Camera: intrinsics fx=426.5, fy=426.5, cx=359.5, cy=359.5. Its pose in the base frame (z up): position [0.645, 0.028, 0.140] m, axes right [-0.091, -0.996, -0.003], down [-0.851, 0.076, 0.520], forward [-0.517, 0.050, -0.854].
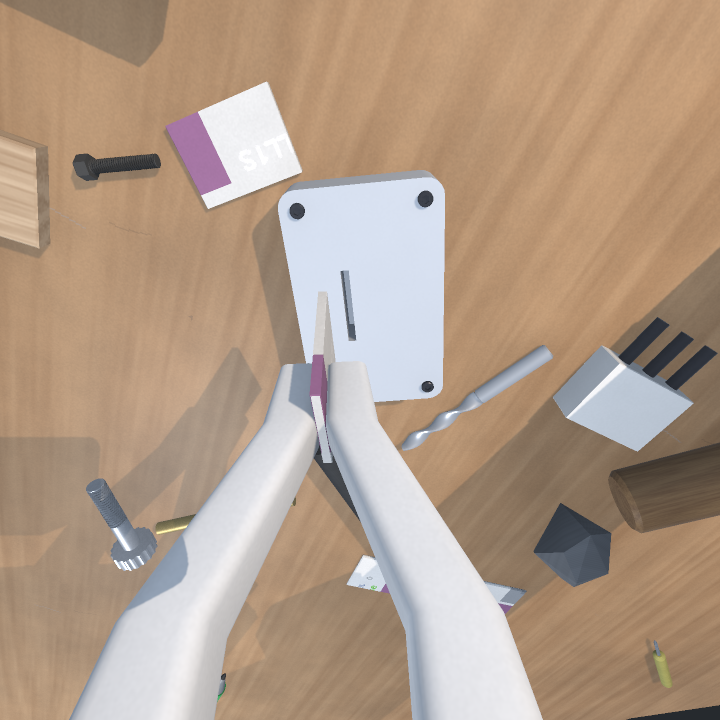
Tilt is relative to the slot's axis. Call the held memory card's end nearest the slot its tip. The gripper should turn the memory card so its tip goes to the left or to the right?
So the tip goes to the right.
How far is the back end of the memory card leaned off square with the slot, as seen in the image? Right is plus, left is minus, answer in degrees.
2.8°
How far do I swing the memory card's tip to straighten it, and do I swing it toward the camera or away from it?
14.2°, away from the camera
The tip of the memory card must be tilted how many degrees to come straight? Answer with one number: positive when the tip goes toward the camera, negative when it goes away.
-14.2°
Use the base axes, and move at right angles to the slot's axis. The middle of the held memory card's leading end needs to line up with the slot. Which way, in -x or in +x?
-x
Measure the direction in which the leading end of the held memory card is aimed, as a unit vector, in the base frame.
[0.25, 0.00, -0.97]
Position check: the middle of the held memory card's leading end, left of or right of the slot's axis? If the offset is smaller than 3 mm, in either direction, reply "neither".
Left
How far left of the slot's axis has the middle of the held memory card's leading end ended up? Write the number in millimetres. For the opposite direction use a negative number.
5
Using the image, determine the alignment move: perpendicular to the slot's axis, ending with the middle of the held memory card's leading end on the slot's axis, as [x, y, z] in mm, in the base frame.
[-6.6, -4.0, 0.0]
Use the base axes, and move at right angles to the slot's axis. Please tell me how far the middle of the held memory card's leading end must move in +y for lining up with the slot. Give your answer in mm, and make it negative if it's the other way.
-4
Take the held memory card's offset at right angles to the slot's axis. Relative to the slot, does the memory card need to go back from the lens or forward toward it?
Back from the lens, 6 mm.
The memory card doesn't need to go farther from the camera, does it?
Yes, it does.
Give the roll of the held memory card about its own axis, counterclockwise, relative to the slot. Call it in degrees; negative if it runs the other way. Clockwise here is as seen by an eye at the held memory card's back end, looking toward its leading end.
-2.5
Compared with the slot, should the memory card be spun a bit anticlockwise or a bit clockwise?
anticlockwise
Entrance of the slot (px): (348, 307)
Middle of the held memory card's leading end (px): (327, 328)
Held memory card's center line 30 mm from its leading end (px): (322, 424)
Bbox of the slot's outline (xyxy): [340, 270, 356, 341]
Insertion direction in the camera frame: [0.00, -0.52, 0.85]
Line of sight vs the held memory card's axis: 41.6 degrees
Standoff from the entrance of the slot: 27 mm
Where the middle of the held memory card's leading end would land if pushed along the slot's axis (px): (333, 289)
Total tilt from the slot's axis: 14.5 degrees
